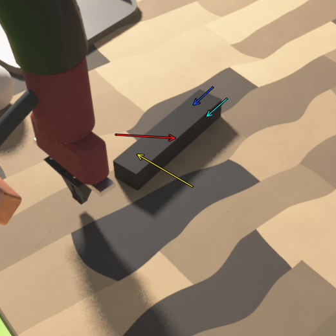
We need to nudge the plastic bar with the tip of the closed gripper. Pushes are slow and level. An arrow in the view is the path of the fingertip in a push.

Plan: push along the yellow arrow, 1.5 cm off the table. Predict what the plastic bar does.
It slides, and turns clockwise by about 25° (seen from above).
